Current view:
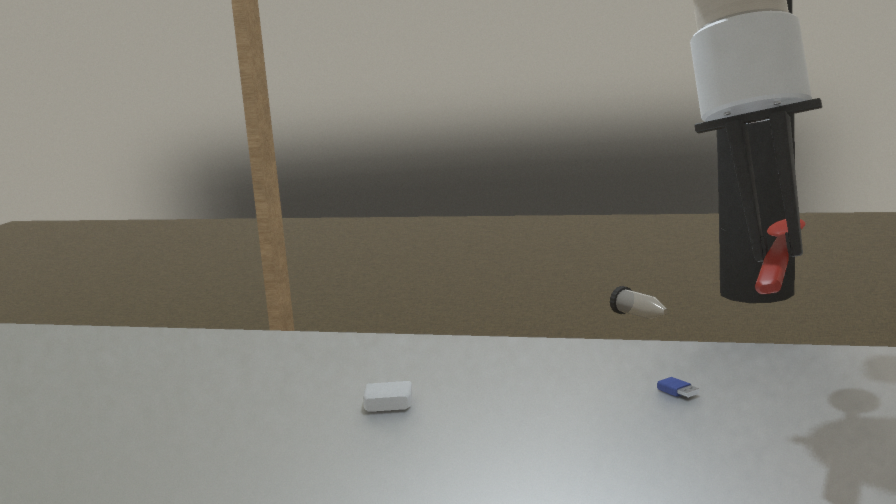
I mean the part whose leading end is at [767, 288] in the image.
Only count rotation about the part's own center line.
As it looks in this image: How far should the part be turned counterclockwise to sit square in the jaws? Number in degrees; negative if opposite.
0
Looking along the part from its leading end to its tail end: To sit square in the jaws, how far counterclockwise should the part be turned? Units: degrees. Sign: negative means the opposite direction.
0
